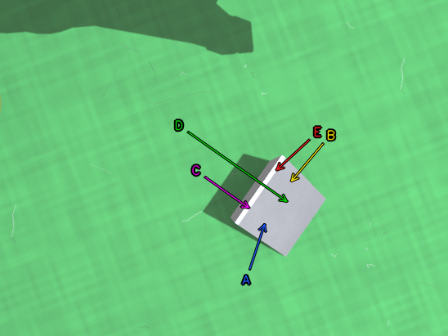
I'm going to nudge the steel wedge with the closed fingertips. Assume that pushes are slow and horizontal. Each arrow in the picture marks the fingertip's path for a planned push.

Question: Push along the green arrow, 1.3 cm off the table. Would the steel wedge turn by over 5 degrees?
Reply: Yes
